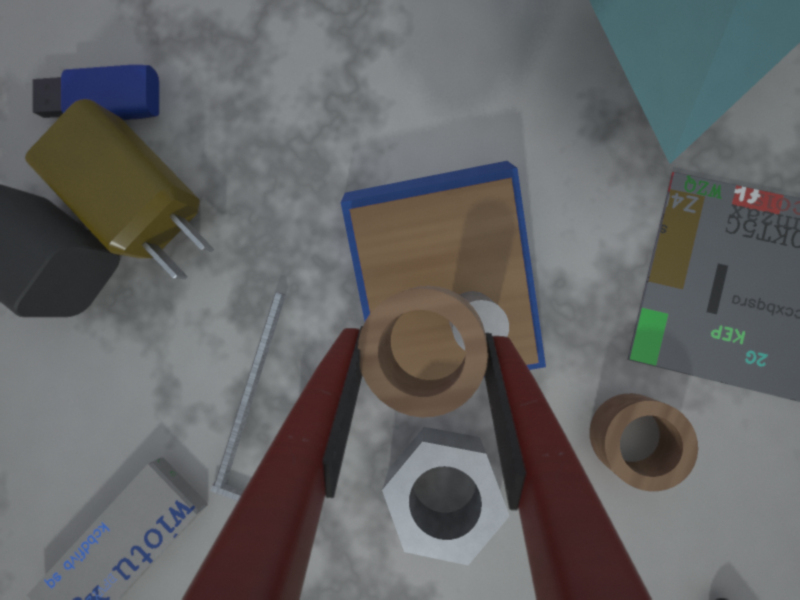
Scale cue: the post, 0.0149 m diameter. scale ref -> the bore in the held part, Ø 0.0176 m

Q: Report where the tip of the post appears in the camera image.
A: (480, 327)
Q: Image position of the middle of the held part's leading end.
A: (428, 342)
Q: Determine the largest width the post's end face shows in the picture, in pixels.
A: 57 px
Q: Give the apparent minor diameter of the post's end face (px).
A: 54 px
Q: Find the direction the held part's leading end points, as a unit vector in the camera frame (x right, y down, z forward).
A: [0.17, -0.09, 0.98]
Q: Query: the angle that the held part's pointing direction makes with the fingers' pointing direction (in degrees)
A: 23 degrees
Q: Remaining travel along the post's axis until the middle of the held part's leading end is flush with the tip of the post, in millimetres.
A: Hard to tell when looking along the axis: probably 13 to 25 mm. A look from the side would help.
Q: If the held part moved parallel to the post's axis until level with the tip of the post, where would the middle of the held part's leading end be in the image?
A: (427, 327)
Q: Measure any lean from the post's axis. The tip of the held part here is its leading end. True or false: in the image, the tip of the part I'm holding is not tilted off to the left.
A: True
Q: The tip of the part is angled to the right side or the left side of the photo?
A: It is angled to the right side.
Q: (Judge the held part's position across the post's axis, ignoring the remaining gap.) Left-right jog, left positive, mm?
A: -14.1 mm
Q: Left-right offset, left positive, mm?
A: 14.1 mm
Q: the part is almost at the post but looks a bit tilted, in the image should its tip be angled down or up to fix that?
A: its tip should be angled up.
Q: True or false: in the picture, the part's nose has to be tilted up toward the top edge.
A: True
